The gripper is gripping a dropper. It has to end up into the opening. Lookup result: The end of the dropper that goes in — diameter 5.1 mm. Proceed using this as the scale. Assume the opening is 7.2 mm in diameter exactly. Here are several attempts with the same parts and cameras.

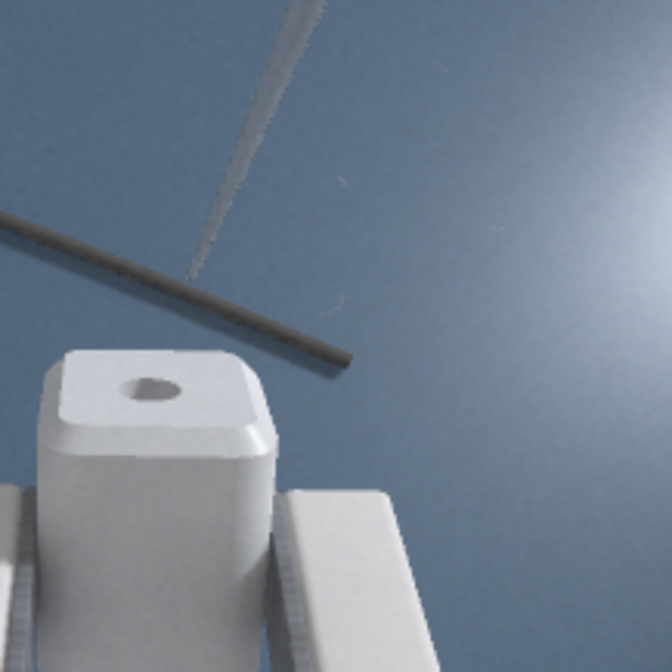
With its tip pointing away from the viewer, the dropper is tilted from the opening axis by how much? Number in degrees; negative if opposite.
-6

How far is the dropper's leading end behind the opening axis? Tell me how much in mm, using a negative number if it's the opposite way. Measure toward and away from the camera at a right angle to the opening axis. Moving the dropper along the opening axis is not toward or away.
-1.3

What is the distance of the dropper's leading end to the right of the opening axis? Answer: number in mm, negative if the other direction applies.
3.9

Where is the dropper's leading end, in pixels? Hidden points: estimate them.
(190, 278)

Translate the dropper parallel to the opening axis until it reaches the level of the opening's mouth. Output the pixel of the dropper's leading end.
(184, 395)

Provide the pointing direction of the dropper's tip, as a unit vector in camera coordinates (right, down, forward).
[-0.37, 0.88, 0.31]

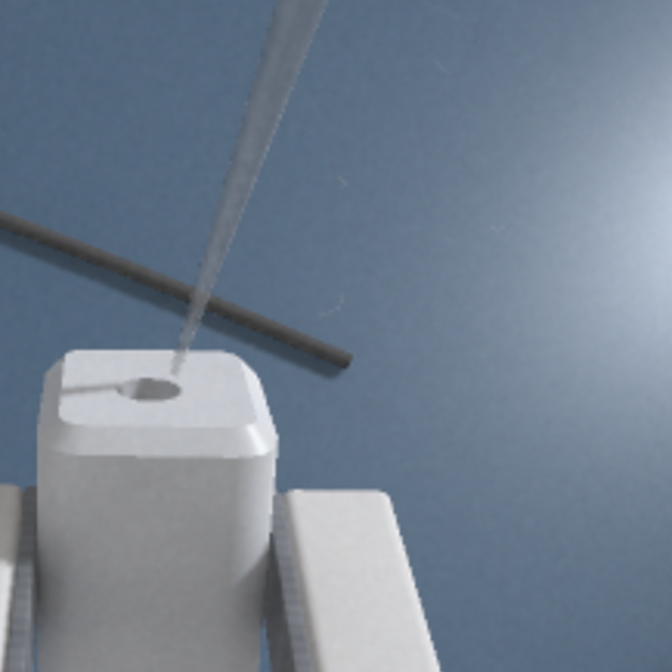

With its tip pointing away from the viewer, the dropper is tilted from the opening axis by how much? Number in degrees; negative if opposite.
10

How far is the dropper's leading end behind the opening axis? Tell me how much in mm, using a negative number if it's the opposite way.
3.0

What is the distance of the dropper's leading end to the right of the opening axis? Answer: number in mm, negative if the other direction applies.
2.6

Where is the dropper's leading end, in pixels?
(173, 374)

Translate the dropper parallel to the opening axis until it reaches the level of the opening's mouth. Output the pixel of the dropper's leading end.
(173, 381)

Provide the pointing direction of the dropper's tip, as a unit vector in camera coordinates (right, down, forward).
[-0.25, 0.79, 0.56]

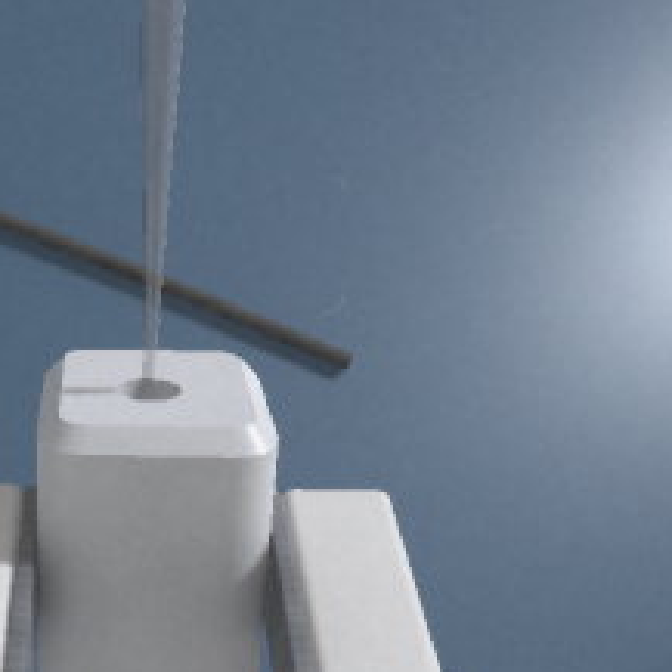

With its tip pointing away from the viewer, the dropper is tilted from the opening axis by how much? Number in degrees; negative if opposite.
0

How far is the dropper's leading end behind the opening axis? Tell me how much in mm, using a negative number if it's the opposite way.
0.0

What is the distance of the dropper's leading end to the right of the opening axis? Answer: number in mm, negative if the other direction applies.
0.0

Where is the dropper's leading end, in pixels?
(149, 380)

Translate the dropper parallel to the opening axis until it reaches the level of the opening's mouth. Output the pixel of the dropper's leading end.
(149, 389)

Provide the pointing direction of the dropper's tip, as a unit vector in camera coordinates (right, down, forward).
[-0.01, 0.91, 0.41]

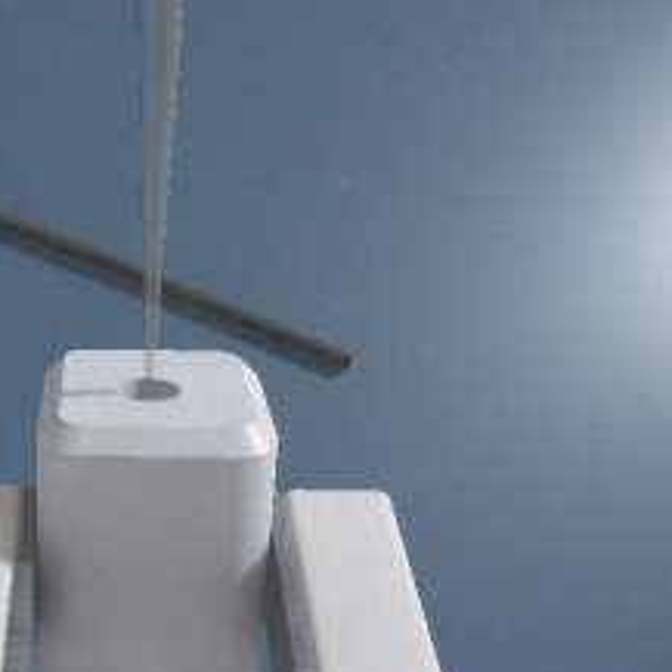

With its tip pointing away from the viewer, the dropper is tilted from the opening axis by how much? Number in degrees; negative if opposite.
6

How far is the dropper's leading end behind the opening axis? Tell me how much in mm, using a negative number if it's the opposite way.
-0.1

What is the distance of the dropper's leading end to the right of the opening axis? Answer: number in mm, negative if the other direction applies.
-0.1

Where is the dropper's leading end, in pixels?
(148, 377)

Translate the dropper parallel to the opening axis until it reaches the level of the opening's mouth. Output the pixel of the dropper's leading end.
(148, 389)

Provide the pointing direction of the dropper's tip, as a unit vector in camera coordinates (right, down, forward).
[0.00, 0.87, 0.50]

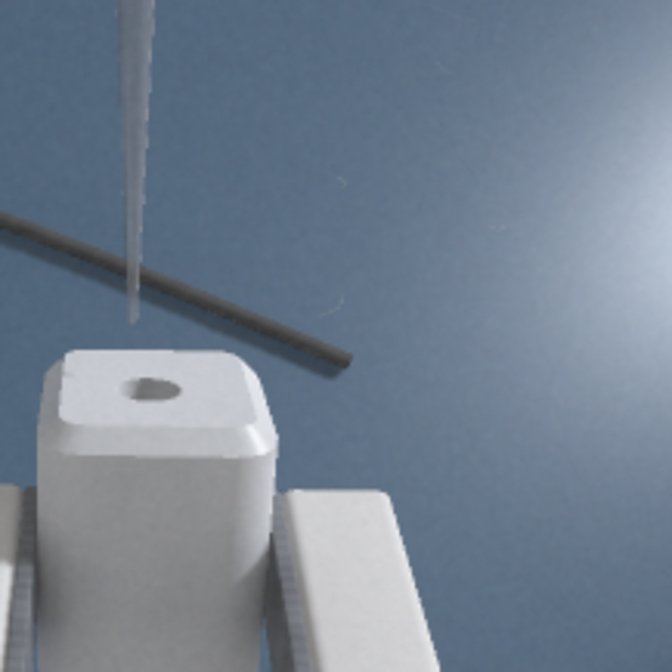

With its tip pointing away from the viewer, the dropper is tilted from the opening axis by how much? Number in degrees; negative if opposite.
0

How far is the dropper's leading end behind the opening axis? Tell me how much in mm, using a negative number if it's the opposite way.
5.0

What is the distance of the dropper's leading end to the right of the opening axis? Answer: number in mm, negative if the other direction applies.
-2.1

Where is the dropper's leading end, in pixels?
(132, 322)

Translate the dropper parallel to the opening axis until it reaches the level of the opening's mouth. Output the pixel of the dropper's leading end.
(130, 373)

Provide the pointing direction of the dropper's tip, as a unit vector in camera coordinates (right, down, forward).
[0.00, 0.91, 0.41]

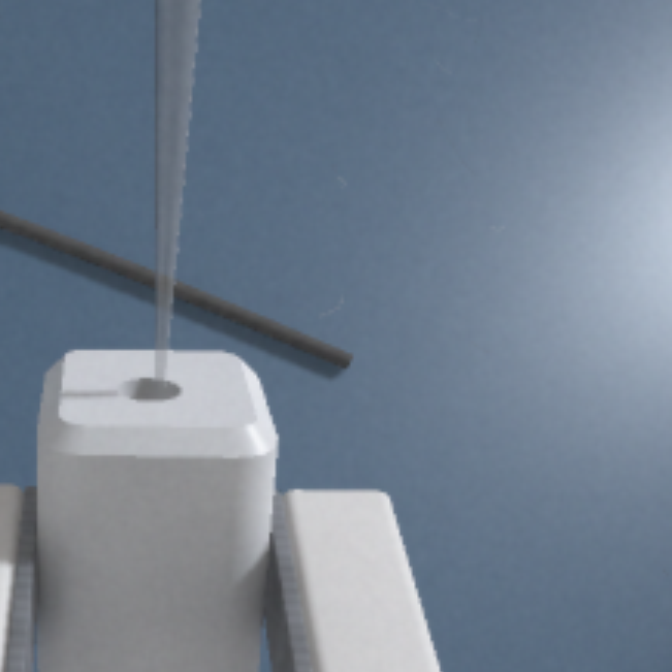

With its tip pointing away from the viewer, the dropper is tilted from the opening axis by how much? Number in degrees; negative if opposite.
0

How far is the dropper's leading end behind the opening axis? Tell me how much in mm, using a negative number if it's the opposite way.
-0.8

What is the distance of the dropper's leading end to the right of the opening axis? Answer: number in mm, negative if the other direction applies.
1.2

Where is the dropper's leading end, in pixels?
(159, 391)

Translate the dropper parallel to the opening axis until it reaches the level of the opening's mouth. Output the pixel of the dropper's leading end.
(159, 392)

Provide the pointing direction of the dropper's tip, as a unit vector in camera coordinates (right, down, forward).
[-0.02, 0.91, 0.42]

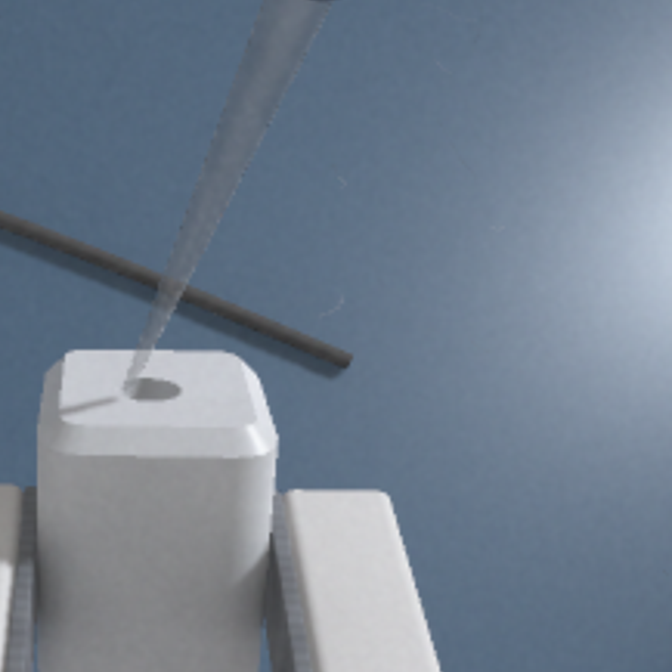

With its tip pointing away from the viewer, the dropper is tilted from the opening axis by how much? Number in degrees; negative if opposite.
28

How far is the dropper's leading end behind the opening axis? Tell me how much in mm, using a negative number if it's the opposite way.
-3.0

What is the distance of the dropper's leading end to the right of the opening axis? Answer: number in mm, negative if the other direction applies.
-2.4

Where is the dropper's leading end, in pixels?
(127, 388)

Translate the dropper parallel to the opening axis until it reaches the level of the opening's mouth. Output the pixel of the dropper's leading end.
(126, 398)

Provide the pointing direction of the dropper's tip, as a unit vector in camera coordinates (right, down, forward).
[-0.25, 0.58, 0.77]

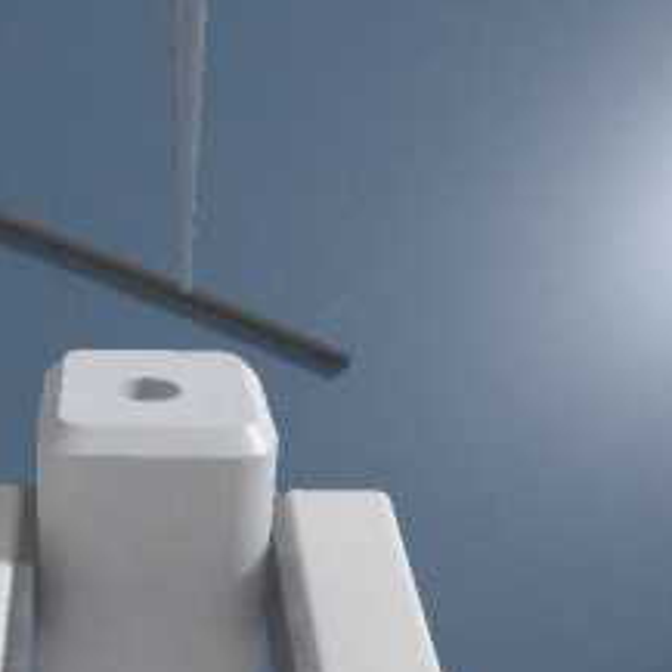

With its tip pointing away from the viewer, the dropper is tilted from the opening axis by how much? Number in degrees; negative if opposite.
-1

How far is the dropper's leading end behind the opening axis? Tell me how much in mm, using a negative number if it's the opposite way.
-3.0

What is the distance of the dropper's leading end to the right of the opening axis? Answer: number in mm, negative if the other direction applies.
3.3

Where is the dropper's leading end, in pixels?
(184, 292)

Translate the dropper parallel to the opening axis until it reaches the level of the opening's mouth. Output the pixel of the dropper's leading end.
(179, 400)

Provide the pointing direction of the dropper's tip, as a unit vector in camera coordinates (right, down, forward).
[0.02, 0.92, 0.39]
